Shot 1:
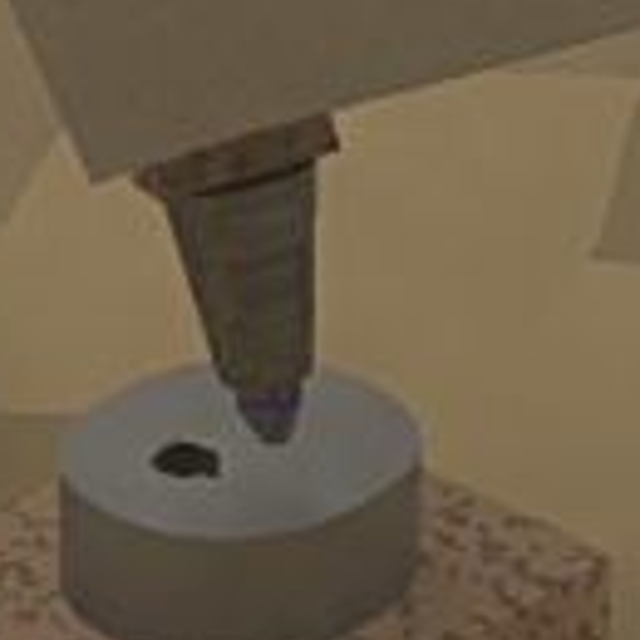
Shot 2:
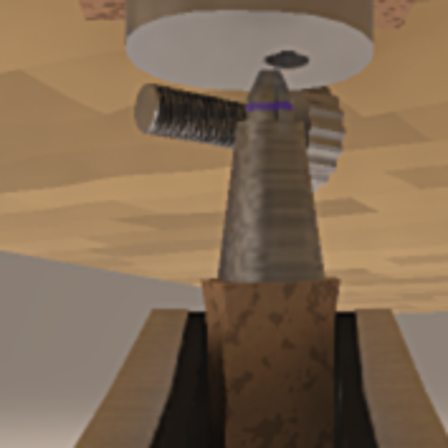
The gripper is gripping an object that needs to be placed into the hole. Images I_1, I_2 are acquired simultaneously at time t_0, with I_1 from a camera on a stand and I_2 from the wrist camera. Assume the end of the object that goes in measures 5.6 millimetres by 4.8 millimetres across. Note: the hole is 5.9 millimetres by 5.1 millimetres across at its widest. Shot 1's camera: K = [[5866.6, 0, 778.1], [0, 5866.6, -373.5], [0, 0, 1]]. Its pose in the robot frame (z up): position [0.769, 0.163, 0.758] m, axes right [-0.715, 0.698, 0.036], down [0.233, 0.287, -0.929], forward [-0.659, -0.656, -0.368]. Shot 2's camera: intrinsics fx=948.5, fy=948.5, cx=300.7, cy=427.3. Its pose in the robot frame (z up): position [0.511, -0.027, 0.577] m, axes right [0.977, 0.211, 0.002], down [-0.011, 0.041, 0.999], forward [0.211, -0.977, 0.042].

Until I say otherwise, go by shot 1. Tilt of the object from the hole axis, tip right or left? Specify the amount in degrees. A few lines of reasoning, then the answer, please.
Tip at (275, 438)
20 mm back along its center line: (238, 182)
If it were straight, that would be at (277, 192)
The difference has a component of 38.7 px left
At about 14.03 px/mm, that's 38.7 / 14.03 = 2.8 mm
Its back end leans asin(2.8 / 20) = 8° that way, so its tip points right
Answer: 8 degrees right
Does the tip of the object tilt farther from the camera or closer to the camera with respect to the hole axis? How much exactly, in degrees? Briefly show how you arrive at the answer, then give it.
If it were straight, the object would be seen about 60° from end-on
It's seen about 67° from end-on
Its back end leans 67 - 60 = 7° farther from the camera, so its tip points closer to the camera
Answer: 7 degrees closer
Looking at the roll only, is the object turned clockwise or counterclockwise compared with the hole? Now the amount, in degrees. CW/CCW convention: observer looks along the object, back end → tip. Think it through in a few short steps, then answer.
Across its tip, its midline runs from (262, 442) to (289, 434)
Matched to the hole, that would run from (265, 444) to (286, 432)
So it's rolled about 24° clockwise
Answer: 24 degrees clockwise
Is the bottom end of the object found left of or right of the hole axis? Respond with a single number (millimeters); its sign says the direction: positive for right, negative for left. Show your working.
Tip at (275, 438), hole at (185, 458)
Gap along the axis ≈ 3.3 mm
Pushed straight in, it lands at (275, 478)
Its miss has a component of 90.1 px right
Scale that way ≈ 13.75 px/mm
Offset = 90.1 / 13.75 = 6.6 mm
Answer: 6.6
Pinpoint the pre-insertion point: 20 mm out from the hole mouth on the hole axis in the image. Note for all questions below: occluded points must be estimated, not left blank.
(185, 214)
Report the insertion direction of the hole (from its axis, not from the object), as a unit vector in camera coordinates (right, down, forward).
[-0.04, 0.93, 0.37]
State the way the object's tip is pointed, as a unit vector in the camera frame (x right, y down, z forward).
[0.11, 0.96, 0.27]
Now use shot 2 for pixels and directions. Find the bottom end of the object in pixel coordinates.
(269, 70)
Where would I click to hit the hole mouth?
(286, 61)
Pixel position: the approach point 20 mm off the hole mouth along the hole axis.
(287, 243)
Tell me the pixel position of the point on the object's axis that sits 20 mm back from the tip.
(271, 266)
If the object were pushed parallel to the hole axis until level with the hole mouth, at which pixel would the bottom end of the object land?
(269, 38)
